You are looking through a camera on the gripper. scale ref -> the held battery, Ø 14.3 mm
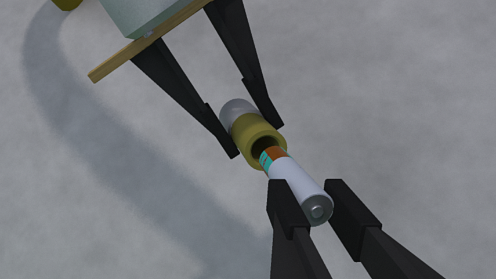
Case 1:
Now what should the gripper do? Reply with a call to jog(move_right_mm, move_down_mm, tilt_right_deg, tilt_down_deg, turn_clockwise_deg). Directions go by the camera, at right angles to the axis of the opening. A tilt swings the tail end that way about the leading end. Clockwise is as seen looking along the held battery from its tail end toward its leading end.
jog(-0.2, -0.2, 0, 0, 0)
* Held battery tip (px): (273, 159)
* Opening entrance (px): (266, 150)
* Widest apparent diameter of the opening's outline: 30 px
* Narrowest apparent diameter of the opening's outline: 26 px
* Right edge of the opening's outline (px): (280, 150)
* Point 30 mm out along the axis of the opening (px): (286, 174)
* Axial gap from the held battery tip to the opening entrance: 11.4 mm
